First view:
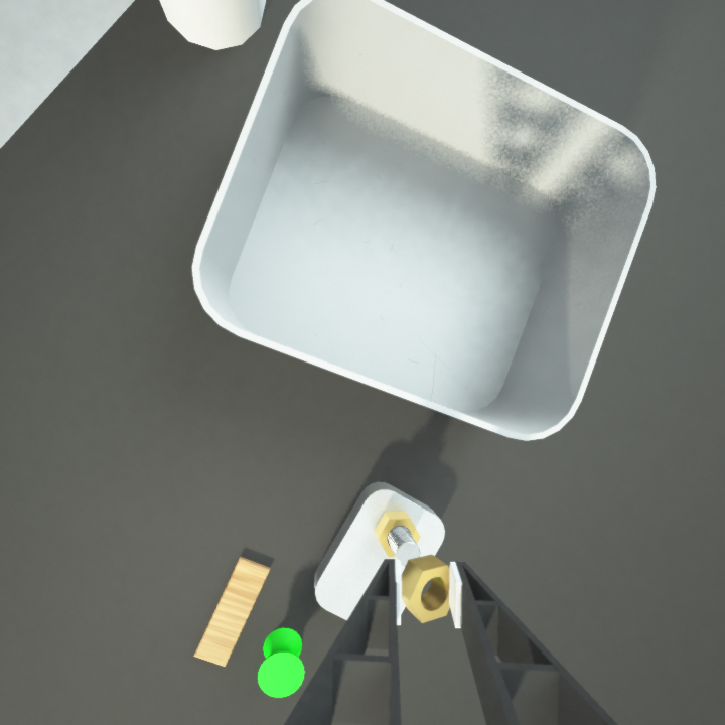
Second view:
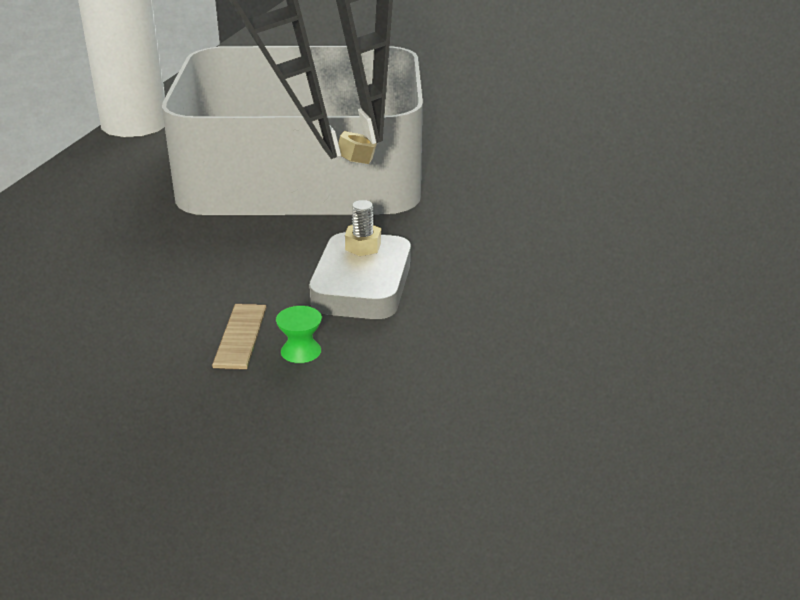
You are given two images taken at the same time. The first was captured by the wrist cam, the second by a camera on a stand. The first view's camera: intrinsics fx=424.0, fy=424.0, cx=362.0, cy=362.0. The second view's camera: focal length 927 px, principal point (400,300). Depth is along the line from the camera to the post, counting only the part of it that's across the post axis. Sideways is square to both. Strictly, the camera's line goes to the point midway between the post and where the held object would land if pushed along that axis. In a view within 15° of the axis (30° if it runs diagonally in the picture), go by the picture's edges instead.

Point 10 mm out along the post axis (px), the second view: (362,188)
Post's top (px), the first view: (408,554)
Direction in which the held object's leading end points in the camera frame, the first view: [-0.44, -0.02, 0.90]
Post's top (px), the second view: (362,204)
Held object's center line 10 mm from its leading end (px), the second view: (358,139)
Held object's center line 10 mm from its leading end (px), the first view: (434,593)

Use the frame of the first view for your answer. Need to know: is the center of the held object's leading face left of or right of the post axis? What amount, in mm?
Left, 1.1 mm

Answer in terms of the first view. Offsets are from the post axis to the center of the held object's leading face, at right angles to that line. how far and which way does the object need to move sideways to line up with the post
1.1 mm right
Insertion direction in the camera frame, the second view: [0.00, 0.84, 0.54]
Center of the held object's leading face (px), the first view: (419,580)
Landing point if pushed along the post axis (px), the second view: (355,202)

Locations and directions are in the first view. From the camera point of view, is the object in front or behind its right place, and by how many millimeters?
In front, 4.6 mm

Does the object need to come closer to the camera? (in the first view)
No.
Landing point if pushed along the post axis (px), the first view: (401,547)

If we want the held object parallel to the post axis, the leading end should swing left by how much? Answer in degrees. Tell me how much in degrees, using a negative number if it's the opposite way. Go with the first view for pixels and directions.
-16

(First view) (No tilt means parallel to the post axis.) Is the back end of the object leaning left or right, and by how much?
Right, 16°
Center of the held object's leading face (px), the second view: (354,156)
